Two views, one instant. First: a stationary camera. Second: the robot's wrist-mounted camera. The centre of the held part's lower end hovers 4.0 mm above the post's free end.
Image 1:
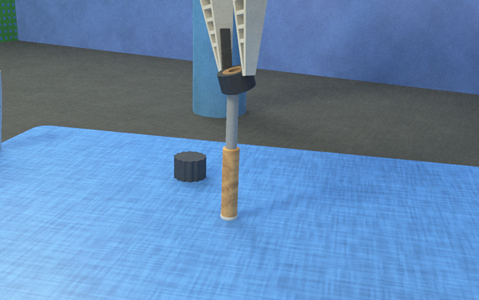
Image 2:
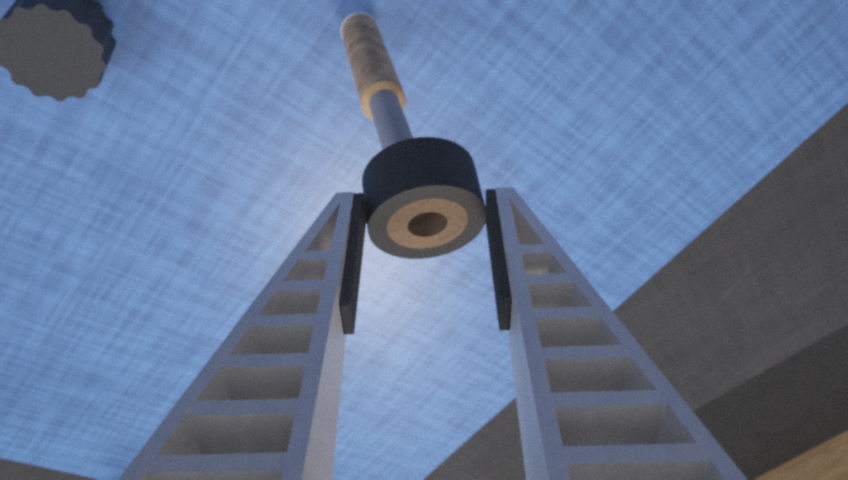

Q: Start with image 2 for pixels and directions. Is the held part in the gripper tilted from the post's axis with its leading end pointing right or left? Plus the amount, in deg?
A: 7° right
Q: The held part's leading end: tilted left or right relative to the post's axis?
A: right
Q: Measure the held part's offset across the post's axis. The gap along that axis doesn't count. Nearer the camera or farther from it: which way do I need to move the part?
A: Farther from it.
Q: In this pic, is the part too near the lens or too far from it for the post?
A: Too near
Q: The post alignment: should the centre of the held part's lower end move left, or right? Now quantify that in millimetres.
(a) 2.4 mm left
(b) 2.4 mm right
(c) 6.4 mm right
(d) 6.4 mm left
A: a
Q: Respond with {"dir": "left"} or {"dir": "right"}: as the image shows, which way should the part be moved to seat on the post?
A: {"dir": "left"}
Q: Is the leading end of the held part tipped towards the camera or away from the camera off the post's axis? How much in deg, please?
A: 15° towards
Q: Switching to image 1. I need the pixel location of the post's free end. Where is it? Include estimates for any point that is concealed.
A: (233, 93)
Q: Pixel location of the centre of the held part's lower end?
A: (238, 88)
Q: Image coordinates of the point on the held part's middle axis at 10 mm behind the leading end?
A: (235, 76)
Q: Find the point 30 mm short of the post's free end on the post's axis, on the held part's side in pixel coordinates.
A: (234, 55)
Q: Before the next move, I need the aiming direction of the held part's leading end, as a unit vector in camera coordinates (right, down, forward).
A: [0.23, 0.89, 0.38]
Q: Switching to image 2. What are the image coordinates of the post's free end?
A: (410, 181)
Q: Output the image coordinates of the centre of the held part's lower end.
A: (418, 175)
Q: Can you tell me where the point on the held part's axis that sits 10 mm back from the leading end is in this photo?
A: (424, 206)
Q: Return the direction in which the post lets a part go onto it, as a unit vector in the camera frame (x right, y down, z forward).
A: [-0.20, -0.61, 0.77]
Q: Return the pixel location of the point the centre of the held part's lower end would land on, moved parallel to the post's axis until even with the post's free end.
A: (415, 166)
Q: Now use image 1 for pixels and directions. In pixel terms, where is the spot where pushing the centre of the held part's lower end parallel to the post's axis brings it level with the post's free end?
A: (238, 93)
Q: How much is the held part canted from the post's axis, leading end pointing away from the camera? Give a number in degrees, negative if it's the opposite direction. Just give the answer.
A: 5
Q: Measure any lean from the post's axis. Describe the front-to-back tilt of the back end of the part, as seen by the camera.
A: Leaning toward the camera
